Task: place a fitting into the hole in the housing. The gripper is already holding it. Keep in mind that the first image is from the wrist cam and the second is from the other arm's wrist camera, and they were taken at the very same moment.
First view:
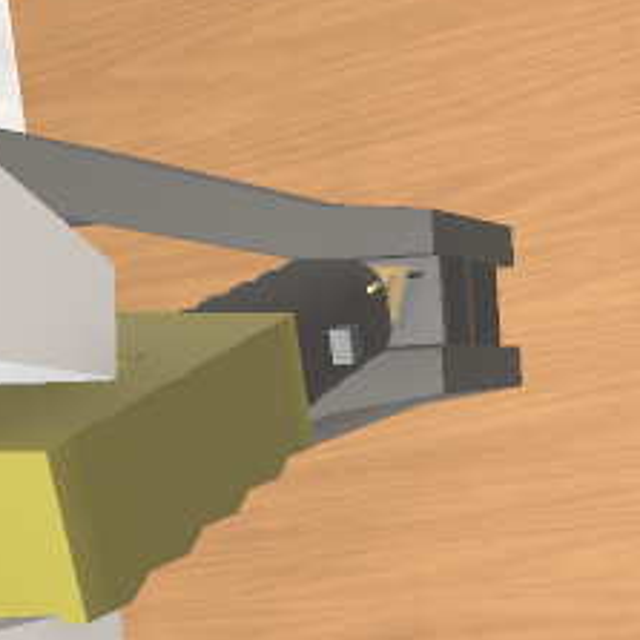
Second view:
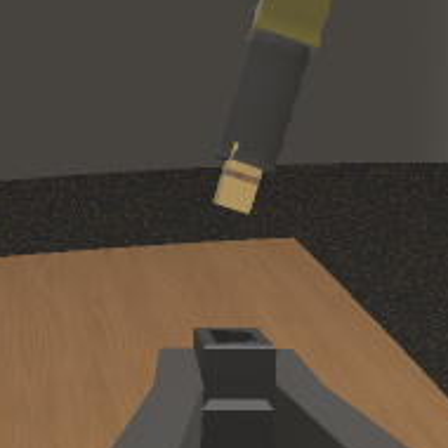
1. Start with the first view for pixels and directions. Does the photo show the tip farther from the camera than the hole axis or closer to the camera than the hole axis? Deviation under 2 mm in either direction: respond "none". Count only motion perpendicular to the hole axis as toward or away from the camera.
closer
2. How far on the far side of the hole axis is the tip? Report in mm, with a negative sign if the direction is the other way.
-7
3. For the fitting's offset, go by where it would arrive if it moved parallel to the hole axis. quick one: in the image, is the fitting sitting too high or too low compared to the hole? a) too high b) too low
a
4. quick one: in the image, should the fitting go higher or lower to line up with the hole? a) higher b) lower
b
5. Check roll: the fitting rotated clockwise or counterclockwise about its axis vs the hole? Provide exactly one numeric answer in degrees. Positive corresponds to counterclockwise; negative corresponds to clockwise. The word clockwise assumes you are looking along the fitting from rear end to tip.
-4
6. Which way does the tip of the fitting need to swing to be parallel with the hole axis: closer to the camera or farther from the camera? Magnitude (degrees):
closer, 3 deg
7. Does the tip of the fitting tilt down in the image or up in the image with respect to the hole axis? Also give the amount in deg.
up, 16 deg
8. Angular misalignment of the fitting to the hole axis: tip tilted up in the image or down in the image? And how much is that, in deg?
up, 16 deg
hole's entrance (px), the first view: (376, 303)
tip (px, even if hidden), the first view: (362, 292)
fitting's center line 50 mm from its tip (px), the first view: (52, 476)
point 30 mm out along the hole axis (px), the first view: (249, 290)
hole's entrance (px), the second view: (233, 336)
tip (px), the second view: (230, 208)
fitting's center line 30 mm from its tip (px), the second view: (280, 47)
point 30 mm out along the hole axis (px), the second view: (236, 158)
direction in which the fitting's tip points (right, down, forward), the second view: [-0.28, 0.93, 0.25]
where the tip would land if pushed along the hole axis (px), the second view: (228, 328)
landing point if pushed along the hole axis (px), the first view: (435, 301)
